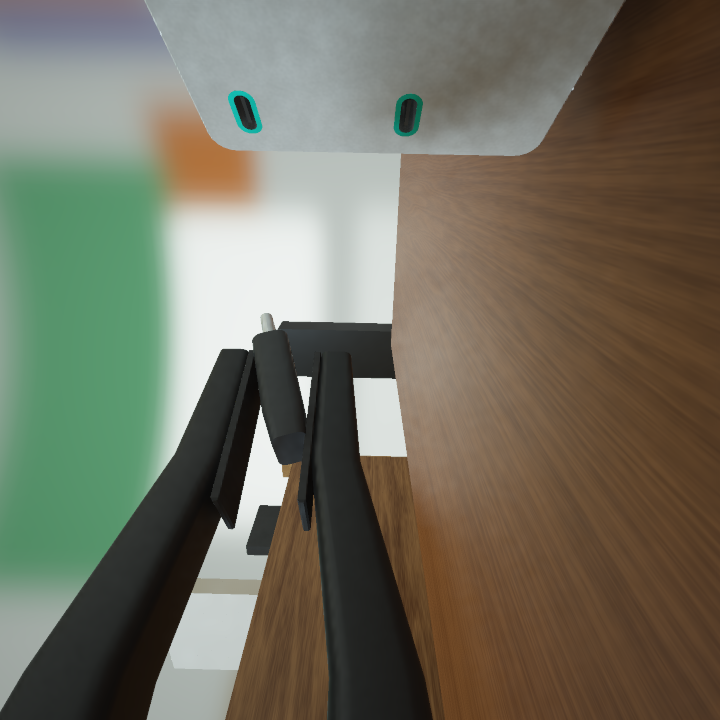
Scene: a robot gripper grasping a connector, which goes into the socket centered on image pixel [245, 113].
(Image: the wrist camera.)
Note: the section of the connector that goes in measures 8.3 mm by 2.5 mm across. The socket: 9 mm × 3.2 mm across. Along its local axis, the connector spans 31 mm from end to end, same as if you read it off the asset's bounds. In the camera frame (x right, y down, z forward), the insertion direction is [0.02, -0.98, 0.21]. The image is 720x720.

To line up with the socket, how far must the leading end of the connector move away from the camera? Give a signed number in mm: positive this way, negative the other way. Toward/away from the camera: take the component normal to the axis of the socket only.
-9
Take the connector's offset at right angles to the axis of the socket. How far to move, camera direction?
9 mm toward the camera.
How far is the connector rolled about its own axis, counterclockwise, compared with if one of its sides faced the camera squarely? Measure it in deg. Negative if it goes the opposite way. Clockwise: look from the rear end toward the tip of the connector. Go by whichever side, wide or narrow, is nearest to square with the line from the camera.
+4
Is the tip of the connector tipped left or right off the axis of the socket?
left
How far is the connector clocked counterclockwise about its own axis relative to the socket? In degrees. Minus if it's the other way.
-1
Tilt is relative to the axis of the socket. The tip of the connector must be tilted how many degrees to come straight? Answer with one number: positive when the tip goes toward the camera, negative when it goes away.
+34°
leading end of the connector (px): [269, 327]
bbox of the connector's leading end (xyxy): [260, 311, 277, 341]
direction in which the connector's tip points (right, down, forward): [-0.27, -0.70, 0.66]
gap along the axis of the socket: 43 mm
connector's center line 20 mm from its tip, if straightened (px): [262, 422]
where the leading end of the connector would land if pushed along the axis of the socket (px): [282, 150]
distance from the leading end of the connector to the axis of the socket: 12 mm
